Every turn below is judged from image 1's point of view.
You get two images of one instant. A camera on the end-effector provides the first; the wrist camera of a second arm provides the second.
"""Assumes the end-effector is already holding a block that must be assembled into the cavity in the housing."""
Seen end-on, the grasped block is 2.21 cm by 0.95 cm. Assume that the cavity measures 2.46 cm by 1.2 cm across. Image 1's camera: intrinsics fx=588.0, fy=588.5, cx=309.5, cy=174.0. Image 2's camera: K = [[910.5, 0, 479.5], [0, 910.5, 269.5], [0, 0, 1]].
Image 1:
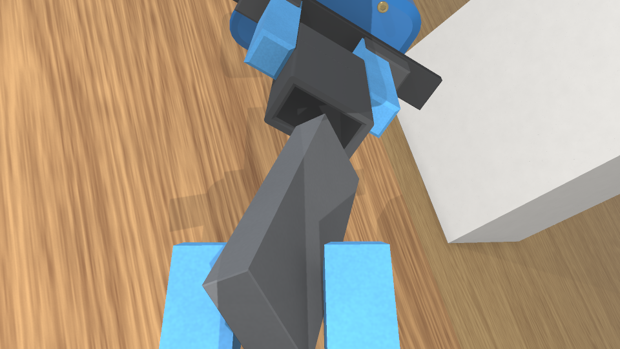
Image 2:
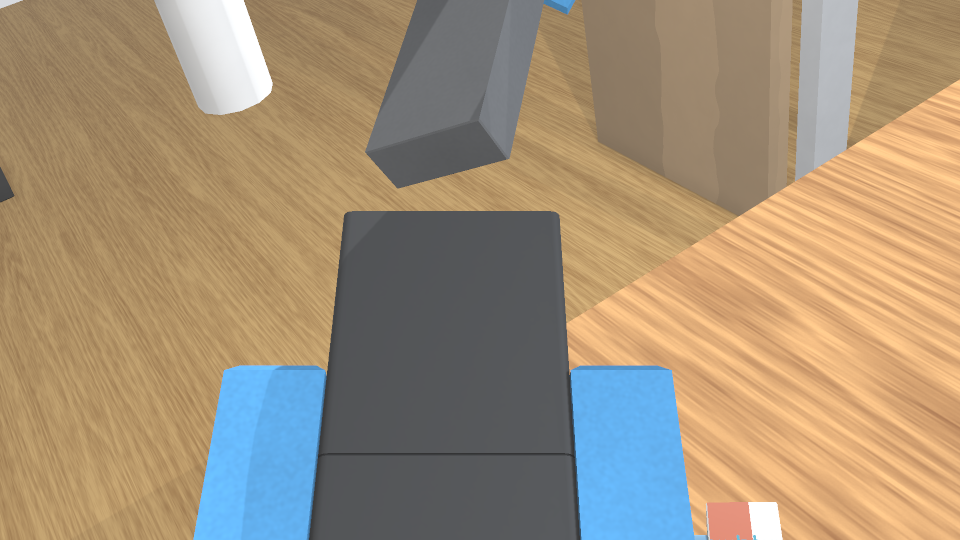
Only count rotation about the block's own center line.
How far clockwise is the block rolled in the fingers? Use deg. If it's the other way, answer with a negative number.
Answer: -28
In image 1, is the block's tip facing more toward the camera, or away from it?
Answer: Away
